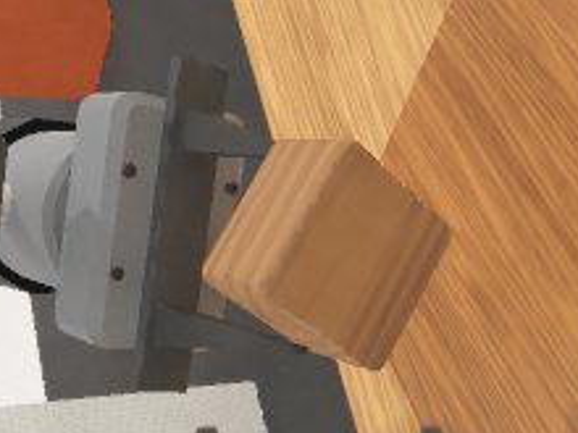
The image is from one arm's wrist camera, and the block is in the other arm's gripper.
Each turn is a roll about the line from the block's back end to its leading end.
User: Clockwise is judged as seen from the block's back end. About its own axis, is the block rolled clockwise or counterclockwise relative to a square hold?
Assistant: Counterclockwise
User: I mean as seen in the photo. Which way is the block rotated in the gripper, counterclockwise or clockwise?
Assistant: Clockwise
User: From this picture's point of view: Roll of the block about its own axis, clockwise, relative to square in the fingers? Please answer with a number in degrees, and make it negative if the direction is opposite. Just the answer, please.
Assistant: 25
